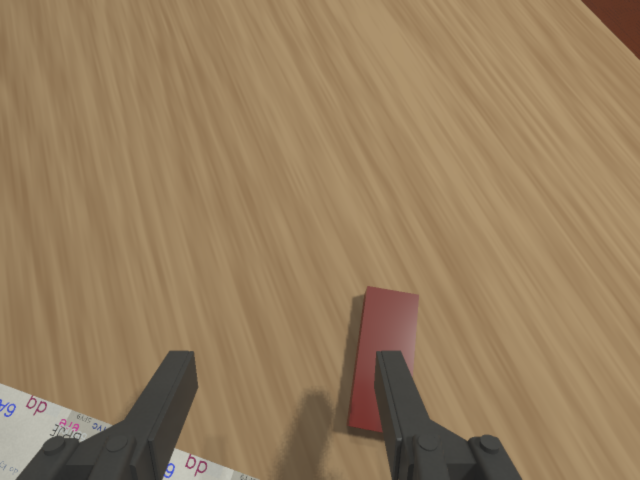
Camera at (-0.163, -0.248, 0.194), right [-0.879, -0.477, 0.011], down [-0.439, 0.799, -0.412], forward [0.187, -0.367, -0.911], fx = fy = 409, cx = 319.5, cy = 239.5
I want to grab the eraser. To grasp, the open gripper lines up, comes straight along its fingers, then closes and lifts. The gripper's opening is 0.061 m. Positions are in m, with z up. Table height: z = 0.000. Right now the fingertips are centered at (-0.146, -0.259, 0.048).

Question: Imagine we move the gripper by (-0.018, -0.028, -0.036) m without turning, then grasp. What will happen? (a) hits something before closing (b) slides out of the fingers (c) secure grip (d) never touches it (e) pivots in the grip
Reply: c

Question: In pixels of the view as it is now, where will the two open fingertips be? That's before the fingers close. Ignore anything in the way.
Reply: (289, 341) and (428, 341)

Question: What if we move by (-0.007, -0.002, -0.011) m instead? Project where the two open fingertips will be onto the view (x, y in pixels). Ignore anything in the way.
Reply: (222, 377) and (388, 377)

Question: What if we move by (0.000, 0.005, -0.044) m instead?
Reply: (216, 392) and (356, 392)

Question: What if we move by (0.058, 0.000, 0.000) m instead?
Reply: (66, 290) and (232, 290)

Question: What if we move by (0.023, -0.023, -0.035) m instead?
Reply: (205, 306) and (340, 306)

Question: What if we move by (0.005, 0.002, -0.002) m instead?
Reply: (183, 368) and (358, 368)
